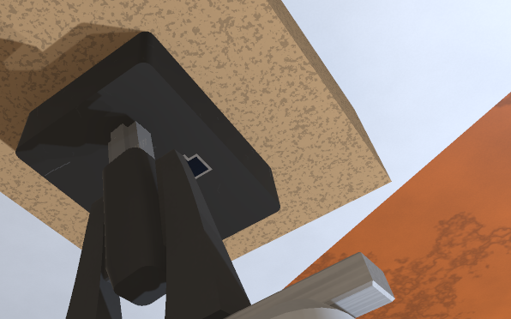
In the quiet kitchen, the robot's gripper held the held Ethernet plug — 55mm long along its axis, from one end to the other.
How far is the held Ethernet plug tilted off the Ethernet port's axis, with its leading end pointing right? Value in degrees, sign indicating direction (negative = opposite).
-7
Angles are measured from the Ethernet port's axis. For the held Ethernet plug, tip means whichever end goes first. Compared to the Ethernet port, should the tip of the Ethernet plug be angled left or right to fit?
Right.
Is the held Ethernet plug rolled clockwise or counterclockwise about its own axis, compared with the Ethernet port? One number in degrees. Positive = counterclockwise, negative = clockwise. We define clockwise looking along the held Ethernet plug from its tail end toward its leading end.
3
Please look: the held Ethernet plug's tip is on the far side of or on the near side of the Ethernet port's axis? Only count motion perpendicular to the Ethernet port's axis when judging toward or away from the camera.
near side
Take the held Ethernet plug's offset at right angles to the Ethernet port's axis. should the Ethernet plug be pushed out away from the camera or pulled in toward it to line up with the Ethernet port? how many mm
pushed out away from the camera, 17 mm
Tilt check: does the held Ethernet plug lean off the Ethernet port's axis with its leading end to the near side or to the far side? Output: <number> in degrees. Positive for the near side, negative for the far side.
-1
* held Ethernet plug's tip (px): x=129, y=137
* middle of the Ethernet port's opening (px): x=187, y=171
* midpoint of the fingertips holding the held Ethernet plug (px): x=136, y=179
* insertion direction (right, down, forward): [-0.05, -0.60, 0.80]
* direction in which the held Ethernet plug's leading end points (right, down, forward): [-0.17, -0.58, 0.79]
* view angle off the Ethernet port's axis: 42°
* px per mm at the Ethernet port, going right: 3.0
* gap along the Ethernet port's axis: 3 mm
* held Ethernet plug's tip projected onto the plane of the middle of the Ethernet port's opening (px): x=129, y=131
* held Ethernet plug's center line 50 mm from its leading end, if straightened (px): x=116, y=273
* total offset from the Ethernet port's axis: 25 mm
